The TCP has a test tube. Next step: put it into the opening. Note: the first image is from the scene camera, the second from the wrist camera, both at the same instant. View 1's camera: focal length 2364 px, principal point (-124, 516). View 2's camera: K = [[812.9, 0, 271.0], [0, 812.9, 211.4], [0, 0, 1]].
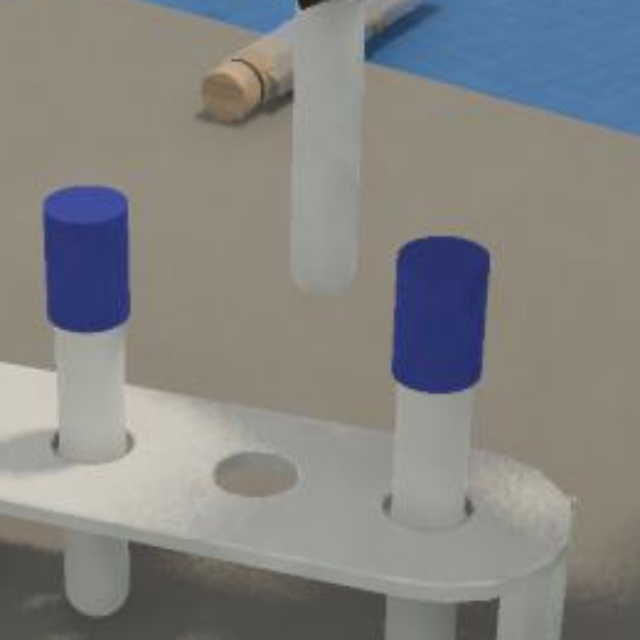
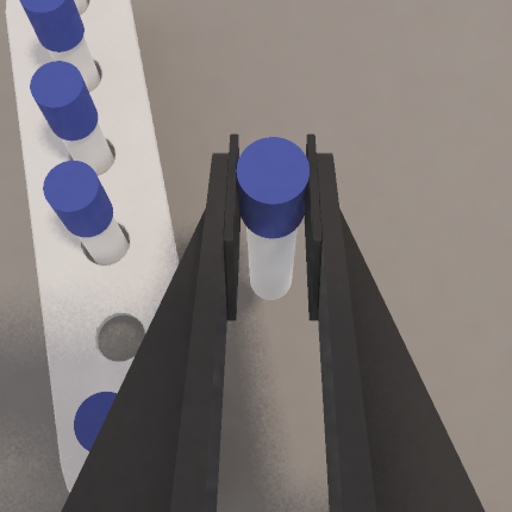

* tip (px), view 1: (322, 292)
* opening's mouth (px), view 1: (255, 472)
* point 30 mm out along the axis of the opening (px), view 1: (258, 257)
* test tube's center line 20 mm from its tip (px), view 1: (326, 154)
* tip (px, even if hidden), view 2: (270, 284)
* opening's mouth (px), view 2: (120, 336)
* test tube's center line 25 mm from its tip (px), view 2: (271, 247)
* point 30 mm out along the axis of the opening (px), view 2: (91, 303)
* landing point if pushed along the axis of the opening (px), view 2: (270, 293)
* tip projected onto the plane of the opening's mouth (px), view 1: (320, 343)
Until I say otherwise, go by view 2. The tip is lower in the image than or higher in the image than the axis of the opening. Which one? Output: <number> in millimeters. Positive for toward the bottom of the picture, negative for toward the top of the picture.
-9.4
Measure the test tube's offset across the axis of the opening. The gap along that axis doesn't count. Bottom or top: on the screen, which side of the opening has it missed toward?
top
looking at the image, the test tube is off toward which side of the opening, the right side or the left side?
the right side
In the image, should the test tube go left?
Yes
